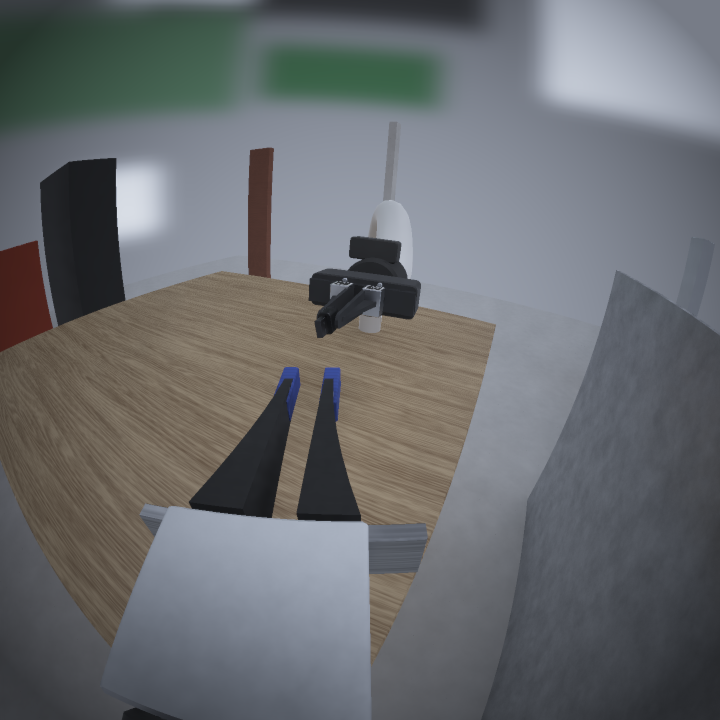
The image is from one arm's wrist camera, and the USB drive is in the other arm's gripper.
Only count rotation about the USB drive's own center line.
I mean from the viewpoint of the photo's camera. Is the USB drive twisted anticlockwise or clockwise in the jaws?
Anticlockwise

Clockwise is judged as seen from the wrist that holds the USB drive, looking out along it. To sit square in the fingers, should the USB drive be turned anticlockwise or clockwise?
Anticlockwise
